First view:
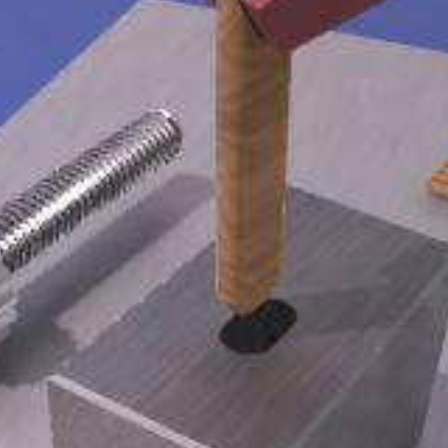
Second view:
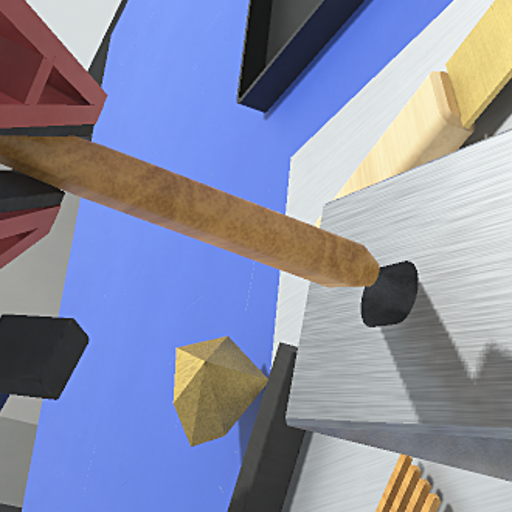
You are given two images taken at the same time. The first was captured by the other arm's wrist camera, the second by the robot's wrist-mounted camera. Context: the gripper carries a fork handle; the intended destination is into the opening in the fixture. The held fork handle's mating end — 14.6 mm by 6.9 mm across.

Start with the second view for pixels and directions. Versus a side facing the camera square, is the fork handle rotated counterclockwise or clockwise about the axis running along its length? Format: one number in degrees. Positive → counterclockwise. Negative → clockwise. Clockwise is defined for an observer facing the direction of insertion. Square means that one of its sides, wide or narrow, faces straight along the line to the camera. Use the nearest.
10.9
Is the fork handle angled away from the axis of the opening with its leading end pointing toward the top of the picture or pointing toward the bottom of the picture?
down
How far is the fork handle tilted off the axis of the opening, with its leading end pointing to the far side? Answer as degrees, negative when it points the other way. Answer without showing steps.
-0.7
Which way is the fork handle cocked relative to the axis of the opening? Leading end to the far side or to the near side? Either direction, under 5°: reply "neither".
neither
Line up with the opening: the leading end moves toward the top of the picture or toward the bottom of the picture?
down
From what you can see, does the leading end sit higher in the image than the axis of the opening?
yes
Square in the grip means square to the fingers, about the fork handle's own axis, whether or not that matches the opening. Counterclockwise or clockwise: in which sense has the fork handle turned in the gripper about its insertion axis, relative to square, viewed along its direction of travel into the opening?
Counterclockwise
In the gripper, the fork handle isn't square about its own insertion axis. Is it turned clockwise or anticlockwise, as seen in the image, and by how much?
anticlockwise, 23.3°
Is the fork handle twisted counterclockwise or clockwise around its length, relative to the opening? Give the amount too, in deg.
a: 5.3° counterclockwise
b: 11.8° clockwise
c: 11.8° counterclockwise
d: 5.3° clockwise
d
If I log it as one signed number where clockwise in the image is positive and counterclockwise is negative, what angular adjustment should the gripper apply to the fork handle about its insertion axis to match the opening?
-5.3°
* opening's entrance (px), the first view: (258, 325)
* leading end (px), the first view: (249, 301)
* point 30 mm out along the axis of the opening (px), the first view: (271, 178)
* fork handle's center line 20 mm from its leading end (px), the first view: (251, 202)
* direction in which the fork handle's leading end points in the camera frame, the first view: [-0.01, 0.76, 0.65]
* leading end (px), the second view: (365, 274)
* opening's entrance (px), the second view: (388, 294)
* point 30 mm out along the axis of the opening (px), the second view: (219, 243)
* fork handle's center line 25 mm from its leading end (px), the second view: (227, 222)
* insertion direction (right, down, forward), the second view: [0.91, 0.32, 0.27]
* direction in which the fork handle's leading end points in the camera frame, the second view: [0.89, 0.37, 0.25]
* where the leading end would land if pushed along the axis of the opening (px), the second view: (389, 281)
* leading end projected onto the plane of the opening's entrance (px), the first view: (247, 321)
